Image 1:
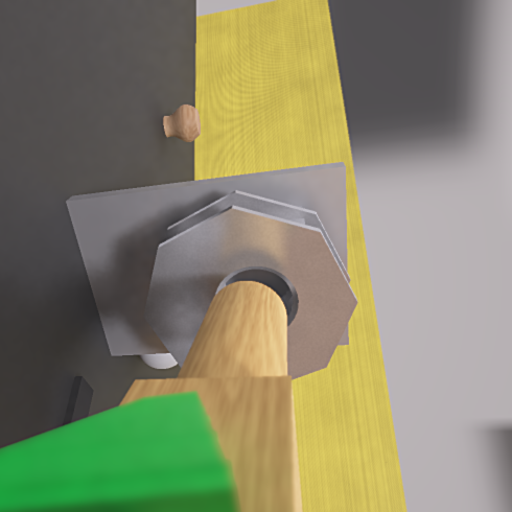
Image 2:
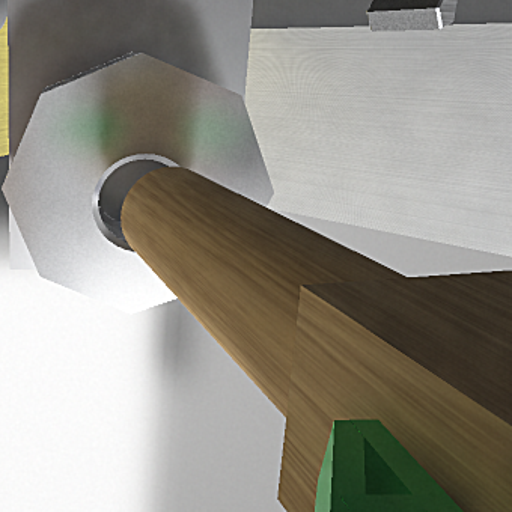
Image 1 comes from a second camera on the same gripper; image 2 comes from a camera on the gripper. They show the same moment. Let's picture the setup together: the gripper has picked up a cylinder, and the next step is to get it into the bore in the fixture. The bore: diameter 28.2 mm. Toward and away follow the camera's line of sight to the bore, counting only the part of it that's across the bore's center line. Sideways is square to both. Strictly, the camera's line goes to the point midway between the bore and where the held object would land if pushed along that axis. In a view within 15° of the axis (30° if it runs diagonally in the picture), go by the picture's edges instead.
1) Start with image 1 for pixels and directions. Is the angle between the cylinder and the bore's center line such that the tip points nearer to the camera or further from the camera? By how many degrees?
further, 11°
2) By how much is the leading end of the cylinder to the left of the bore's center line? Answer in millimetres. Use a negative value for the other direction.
3.0
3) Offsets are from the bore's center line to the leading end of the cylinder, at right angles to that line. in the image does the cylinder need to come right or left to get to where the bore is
right
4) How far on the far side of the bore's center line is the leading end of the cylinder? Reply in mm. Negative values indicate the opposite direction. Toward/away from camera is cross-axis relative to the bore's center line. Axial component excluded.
-3.5
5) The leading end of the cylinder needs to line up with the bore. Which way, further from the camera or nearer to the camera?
further
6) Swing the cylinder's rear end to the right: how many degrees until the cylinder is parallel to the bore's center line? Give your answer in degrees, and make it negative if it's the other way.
3
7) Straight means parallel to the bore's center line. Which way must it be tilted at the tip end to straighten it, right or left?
left
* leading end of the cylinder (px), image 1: [246, 318]
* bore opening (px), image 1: [256, 303]
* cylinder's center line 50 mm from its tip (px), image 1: [231, 388]
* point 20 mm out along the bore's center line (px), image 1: [254, 332]
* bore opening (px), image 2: [143, 204]
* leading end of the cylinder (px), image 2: [168, 214]
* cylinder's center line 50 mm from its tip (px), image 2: [282, 300]
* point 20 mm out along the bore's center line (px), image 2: [156, 226]
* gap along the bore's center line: 16.6 mm
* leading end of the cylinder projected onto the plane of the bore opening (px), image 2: [156, 197]
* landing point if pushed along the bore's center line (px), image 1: [248, 295]
